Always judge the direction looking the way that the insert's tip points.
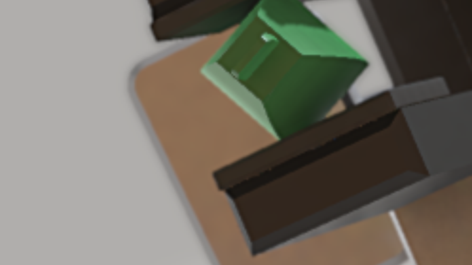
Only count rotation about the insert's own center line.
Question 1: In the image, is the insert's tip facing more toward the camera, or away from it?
toward

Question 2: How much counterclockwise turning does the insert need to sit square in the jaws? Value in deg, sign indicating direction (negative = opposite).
25.6
